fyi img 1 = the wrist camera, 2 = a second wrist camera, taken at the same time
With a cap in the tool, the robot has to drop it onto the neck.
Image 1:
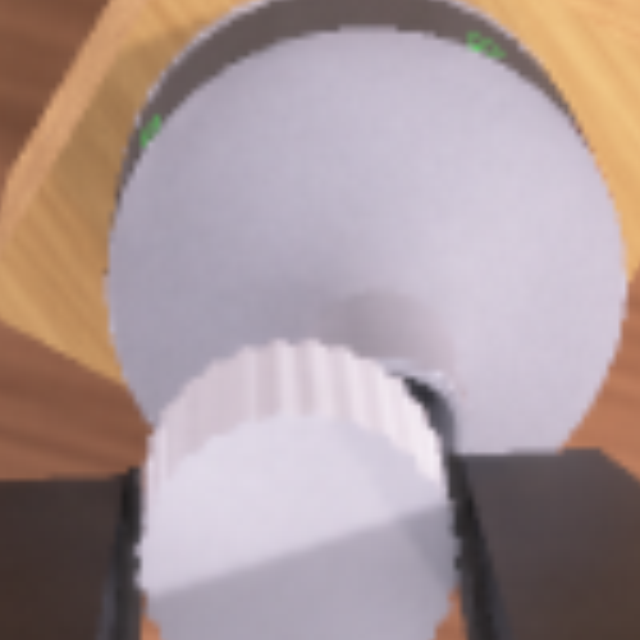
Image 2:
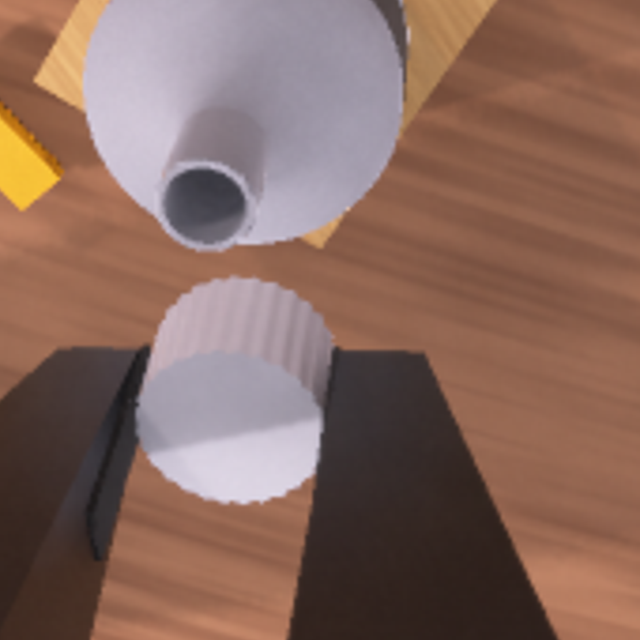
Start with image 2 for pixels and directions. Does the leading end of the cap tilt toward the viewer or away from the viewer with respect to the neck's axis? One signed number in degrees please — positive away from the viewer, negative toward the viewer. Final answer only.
-2
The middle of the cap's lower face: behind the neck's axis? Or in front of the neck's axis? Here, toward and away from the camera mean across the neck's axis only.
Behind
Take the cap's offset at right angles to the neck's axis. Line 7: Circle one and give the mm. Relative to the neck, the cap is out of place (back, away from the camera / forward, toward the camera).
Back, away from the camera, 4 mm
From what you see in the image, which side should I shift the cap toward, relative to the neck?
The left
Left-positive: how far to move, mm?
8 mm
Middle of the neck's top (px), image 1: (389, 438)
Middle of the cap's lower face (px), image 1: (293, 481)
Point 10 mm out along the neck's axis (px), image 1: (399, 500)
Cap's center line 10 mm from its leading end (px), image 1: (297, 549)
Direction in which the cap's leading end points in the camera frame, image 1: [0.03, -0.28, 0.96]
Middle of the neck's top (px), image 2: (204, 206)
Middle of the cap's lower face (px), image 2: (246, 353)
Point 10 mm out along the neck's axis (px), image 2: (189, 252)
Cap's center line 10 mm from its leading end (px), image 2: (233, 416)
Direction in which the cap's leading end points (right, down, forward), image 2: [0.01, -0.41, 0.91]
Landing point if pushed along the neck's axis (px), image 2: (268, 254)
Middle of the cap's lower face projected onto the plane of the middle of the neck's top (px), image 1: (286, 362)
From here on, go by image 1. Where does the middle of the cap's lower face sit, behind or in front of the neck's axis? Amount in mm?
In front, 6 mm
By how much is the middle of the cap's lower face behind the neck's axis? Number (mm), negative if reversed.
-6
